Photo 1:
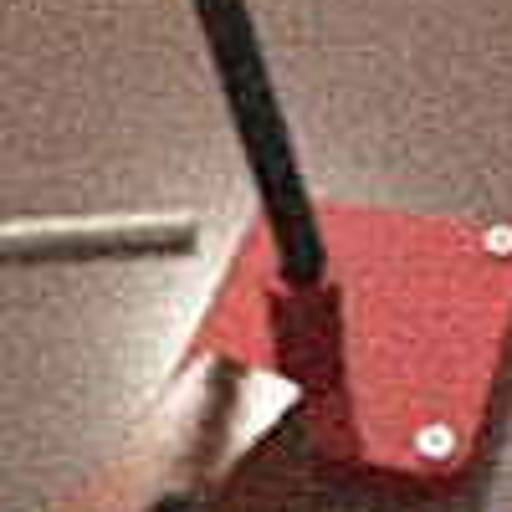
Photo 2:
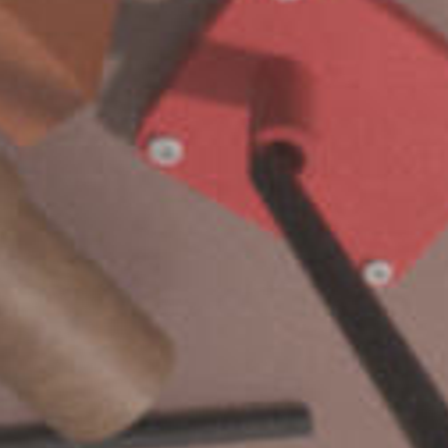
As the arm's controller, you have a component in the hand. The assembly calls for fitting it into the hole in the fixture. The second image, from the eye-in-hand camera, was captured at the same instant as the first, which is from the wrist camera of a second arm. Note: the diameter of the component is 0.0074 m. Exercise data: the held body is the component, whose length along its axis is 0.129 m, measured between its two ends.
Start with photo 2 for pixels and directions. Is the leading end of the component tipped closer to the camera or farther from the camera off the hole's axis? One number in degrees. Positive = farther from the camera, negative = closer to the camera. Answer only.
10
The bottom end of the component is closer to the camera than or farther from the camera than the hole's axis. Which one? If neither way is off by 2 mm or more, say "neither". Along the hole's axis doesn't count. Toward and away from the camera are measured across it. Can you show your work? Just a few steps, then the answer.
Photo 2: leading end at [268, 171], hole at [282, 159]
Photo 1: leading end at [306, 266], hole at [301, 271]
Let g be the gap along the axis, d the offset away from photo 2's camera, and s the offset to the right in photo 2
s ≈ -2.3 mm
In photo 2 it looks 2.2 mm out along the axis: 0.55 g + 0.83 d + 0.01 s = 2.2
In photo 1 it looks 0.7 mm out along the axis: 0.73 g + 0.1 d + 0.68 s = 0.7
Solving: g = 3.0 mm, d = 0.7 mm
=> neither
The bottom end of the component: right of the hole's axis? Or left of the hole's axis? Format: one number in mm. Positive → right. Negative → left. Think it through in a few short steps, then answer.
Leading end at [268, 171], hole at [282, 159]
Gap along the axis ≈ 3.1 mm
Pushed straight in, it lands at [268, 160]
Its miss has a component of 14.2 px left
Scale that way ≈ 6.06 px/mm
Offset = 14.2 / 6.06 = 2.3 mm
=> -2.3
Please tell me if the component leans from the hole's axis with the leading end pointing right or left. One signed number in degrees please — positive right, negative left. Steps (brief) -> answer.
Leading end at [268, 171]
50 mm back along its center line: [365, 323]
If it were straight, that would be at [260, 371]
The difference has a component of 102.0 px right
At about 7.1 px/mm, that's 102.0 / 7.1 = 14.4 mm
Its rear end leans asin(14.4 / 50) = 17° that way, so its leading end points left
=> -17
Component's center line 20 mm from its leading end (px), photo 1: [268, 150]
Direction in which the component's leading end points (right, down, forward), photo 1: [0.25, 0.81, 0.53]
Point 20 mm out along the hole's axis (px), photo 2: [280, 230]
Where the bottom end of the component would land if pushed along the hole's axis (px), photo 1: [308, 280]
